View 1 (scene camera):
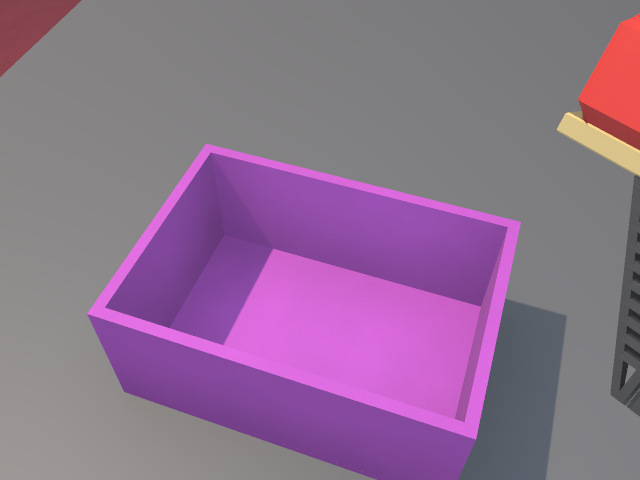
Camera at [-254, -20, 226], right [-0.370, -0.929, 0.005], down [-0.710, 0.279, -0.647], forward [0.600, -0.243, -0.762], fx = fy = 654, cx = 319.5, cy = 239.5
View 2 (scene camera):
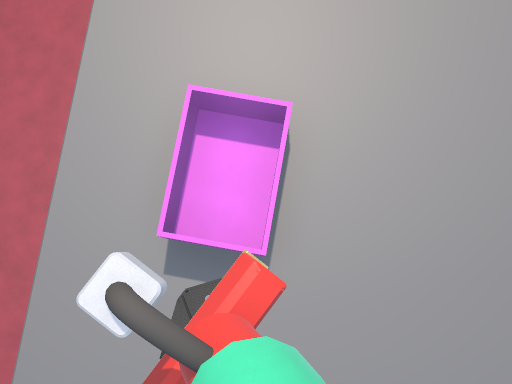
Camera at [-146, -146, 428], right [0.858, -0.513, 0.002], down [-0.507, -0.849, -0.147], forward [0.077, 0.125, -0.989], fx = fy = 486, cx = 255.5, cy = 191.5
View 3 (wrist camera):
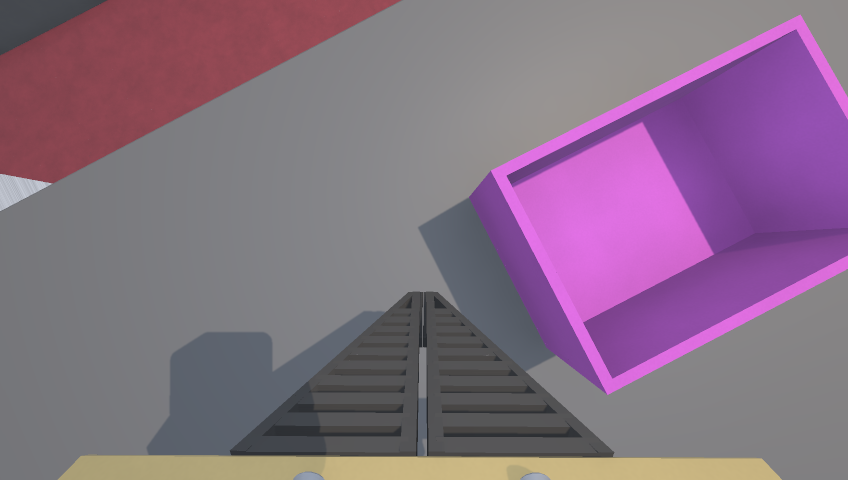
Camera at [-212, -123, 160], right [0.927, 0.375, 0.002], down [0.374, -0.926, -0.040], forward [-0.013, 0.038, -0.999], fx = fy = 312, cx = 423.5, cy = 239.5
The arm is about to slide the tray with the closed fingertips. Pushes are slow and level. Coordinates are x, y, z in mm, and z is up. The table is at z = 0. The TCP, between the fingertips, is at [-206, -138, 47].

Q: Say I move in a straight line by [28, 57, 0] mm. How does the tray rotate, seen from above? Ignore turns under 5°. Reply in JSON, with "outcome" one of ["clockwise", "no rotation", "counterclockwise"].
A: {"outcome": "clockwise"}

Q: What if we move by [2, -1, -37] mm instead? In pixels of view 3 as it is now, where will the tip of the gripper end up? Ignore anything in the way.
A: [425, 289]

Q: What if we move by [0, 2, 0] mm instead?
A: [424, 289]

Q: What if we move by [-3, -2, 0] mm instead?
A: [413, 297]

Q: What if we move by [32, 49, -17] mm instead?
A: [537, 210]

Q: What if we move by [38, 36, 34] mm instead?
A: [615, 239]

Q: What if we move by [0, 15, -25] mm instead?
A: [435, 257]
